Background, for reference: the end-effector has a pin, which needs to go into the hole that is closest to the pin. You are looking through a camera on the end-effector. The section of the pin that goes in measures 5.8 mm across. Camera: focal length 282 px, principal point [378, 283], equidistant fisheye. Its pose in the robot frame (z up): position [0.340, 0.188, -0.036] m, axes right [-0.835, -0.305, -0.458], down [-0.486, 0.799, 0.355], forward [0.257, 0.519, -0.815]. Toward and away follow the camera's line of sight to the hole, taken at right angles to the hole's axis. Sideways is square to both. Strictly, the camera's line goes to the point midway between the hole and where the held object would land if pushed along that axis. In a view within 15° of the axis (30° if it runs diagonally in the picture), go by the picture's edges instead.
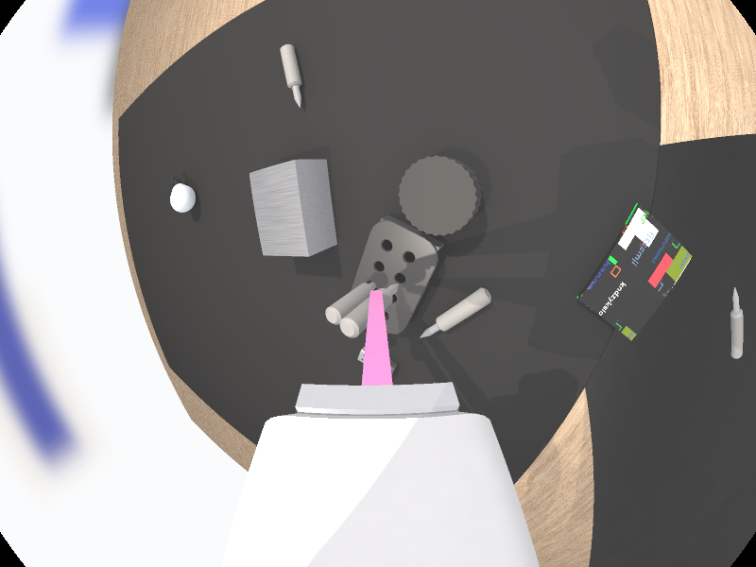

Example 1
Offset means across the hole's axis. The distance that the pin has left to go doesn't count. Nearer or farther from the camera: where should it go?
nearer
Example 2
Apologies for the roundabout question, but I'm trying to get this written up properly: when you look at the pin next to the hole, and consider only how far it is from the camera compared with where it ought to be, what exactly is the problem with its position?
It's too far from the camera
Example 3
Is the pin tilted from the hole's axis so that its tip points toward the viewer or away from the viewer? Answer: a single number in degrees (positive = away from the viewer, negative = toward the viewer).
0
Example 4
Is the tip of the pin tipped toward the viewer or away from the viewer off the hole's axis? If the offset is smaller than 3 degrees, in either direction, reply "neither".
neither
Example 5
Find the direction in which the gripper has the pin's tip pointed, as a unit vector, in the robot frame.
[0.00, 0.00, -1.00]
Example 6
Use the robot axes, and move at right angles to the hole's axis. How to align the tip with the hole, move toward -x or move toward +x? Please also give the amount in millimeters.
0.8 mm +x
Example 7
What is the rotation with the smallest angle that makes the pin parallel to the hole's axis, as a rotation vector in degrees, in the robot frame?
[0, 0, 0]
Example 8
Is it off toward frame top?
No
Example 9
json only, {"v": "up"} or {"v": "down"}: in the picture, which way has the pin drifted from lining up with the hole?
{"v": "down"}
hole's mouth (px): [399, 278]
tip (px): [398, 284]
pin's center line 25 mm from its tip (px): [383, 297]
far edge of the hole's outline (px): [396, 282]
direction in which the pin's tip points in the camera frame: [0.46, -0.36, 0.81]
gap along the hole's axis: 1.5 mm
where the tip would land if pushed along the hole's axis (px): [399, 283]
